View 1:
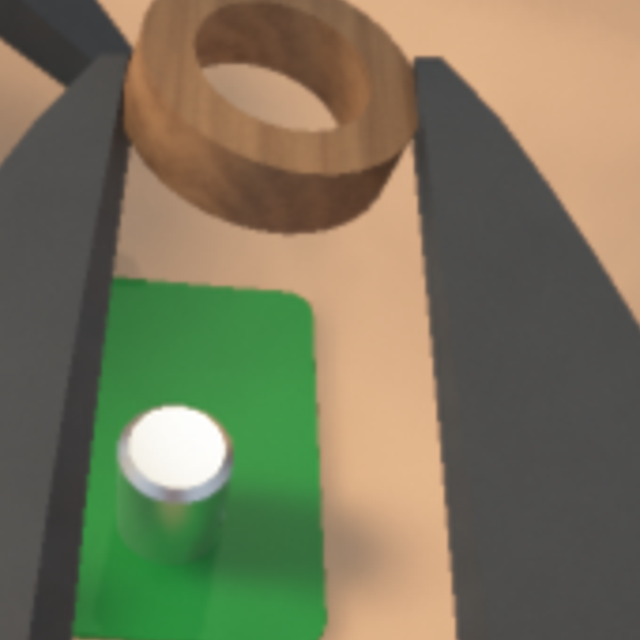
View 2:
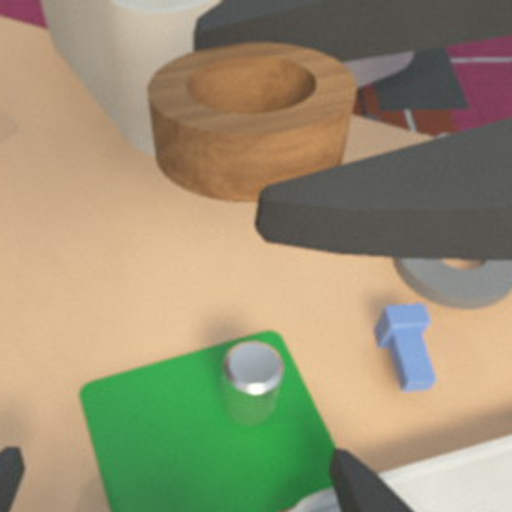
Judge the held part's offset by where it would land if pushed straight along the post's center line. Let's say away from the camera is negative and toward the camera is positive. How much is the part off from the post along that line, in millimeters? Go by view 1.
-6 mm

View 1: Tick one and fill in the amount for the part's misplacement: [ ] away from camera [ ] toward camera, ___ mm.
Away from camera, 6 mm

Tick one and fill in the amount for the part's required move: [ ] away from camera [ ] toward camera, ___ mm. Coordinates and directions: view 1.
Toward camera, 6 mm

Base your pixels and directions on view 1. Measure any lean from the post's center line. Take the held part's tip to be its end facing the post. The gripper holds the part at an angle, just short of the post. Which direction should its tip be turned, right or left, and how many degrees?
Right, 10 degrees

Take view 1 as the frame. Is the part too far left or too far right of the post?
right

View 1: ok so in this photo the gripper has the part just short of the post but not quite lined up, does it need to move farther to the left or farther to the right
farther to the left
